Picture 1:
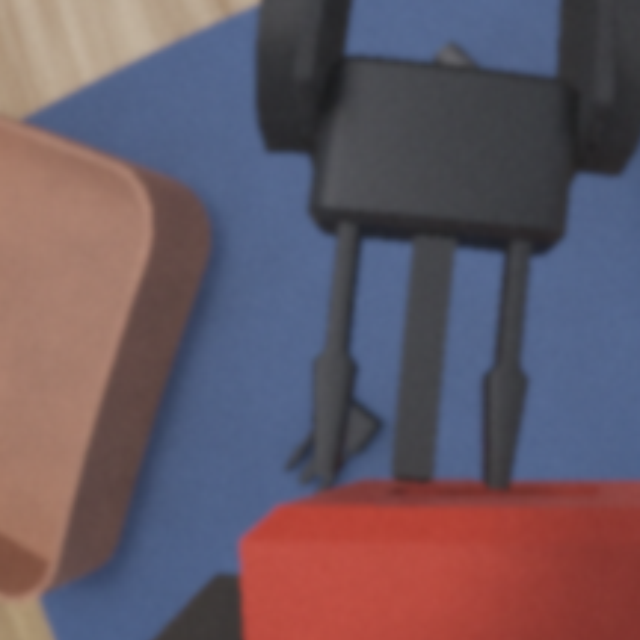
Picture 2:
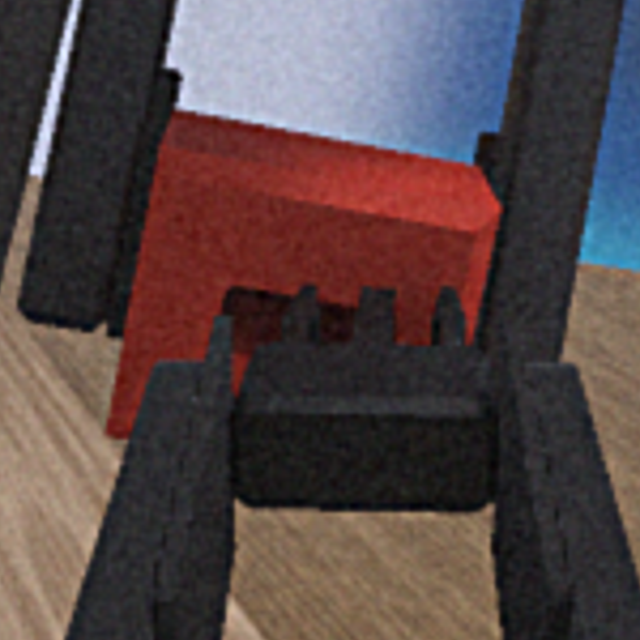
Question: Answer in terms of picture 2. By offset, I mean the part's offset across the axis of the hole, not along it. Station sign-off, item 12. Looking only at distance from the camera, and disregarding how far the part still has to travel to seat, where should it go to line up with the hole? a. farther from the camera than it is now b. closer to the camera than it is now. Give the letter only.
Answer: a

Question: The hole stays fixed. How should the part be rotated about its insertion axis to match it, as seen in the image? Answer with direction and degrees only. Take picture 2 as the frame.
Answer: clockwise 11 degrees

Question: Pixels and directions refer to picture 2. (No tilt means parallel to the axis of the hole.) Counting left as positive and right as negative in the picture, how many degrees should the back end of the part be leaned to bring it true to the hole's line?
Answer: -5°

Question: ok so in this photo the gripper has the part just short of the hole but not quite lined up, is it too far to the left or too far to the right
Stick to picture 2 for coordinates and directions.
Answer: too far to the right

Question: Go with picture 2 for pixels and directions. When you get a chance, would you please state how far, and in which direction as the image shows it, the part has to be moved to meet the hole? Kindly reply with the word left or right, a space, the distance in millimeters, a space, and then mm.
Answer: left 7.7 mm

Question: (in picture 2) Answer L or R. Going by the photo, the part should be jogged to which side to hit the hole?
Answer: L
